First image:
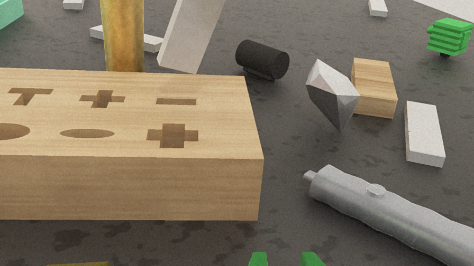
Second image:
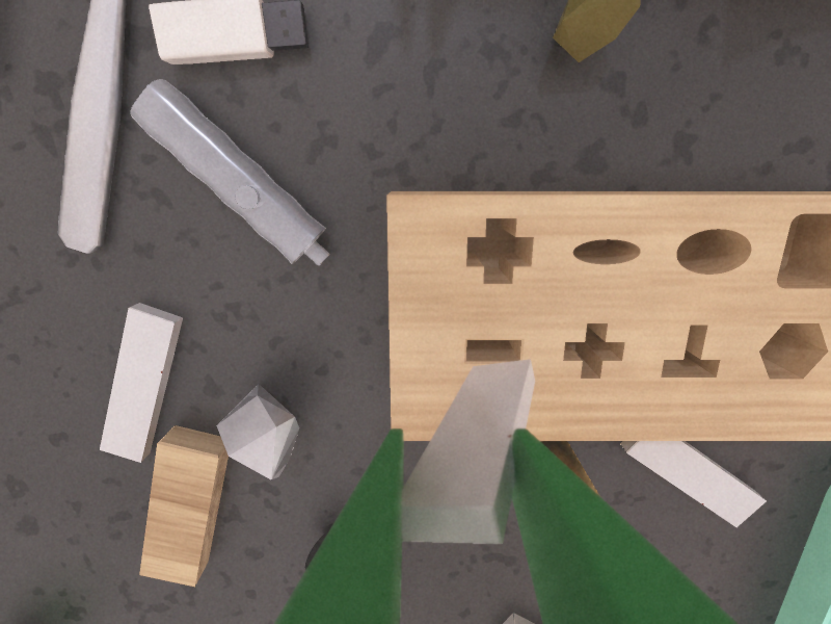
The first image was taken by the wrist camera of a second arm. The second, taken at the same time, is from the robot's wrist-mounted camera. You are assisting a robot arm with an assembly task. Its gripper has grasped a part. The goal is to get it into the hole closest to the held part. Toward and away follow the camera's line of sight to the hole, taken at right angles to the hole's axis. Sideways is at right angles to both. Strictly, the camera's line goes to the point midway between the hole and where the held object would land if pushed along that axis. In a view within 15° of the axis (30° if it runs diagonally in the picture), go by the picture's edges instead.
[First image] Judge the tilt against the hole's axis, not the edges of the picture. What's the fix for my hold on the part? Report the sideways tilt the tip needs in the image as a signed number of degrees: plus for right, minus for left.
19°
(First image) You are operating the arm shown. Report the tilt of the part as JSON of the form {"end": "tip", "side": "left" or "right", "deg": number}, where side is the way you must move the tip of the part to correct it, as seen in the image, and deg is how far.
{"end": "tip", "side": "right", "deg": 19}
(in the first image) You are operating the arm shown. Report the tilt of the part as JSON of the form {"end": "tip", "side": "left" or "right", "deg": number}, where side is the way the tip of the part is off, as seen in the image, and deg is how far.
{"end": "tip", "side": "left", "deg": 19}
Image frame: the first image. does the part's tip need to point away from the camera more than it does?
no
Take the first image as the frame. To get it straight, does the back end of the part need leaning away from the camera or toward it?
Away from the camera
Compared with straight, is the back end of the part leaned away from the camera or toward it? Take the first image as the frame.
Toward the camera
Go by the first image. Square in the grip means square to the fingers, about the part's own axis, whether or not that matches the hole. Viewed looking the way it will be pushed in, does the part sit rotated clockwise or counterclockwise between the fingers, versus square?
counterclockwise
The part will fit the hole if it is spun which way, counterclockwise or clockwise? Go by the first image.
clockwise
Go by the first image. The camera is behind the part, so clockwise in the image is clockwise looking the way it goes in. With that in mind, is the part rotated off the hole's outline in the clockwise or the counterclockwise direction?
It's rotated off in the counterclockwise direction.
